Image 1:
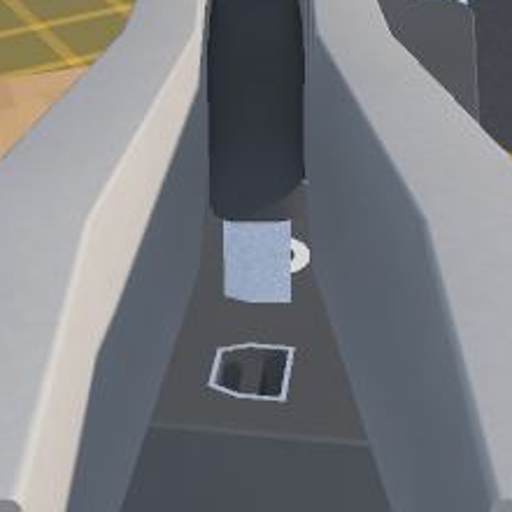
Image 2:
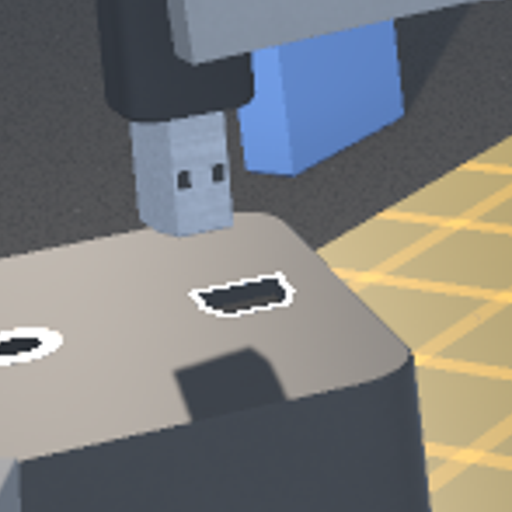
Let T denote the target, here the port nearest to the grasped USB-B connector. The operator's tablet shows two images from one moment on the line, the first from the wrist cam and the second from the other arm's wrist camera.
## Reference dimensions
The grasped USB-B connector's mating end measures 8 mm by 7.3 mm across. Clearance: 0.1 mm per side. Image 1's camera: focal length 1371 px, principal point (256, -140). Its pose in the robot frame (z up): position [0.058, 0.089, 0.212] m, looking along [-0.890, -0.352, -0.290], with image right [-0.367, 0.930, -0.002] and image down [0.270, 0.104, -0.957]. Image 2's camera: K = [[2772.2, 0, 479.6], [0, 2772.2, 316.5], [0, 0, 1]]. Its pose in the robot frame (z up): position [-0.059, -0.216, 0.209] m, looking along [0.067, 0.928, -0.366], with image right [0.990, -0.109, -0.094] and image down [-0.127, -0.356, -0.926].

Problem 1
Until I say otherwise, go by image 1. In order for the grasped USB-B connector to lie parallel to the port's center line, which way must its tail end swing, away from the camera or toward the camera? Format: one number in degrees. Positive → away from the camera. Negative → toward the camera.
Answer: 3

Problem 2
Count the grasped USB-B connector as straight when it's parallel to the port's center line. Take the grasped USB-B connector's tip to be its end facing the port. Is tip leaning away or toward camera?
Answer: away

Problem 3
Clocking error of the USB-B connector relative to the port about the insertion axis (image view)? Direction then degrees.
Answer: CCW 8 deg

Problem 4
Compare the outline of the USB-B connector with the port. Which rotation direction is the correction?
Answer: Clockwise

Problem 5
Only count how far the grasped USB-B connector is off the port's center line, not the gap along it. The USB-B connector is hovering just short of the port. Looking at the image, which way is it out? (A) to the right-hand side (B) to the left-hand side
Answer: A

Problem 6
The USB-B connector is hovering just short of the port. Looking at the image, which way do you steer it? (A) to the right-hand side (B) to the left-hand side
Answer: B

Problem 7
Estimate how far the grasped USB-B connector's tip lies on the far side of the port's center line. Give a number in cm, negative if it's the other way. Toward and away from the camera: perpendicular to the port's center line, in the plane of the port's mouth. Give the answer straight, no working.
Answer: 0.4

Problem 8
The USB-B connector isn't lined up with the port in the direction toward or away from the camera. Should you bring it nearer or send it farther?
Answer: Nearer
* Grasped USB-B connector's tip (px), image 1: (257, 281)
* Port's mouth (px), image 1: (251, 370)
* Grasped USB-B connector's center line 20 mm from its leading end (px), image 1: (256, 126)
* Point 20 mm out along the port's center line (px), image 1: (250, 212)
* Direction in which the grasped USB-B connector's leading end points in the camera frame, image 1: [0.01, 0.94, 0.33]
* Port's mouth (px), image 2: (245, 296)
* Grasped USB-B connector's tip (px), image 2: (191, 223)
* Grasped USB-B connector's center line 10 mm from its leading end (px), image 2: (182, 124)
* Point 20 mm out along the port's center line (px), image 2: (219, 103)
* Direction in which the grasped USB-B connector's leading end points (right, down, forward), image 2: [0.05, 0.94, 0.35]
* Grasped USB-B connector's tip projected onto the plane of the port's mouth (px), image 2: (203, 305)
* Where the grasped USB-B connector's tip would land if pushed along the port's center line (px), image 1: (257, 346)
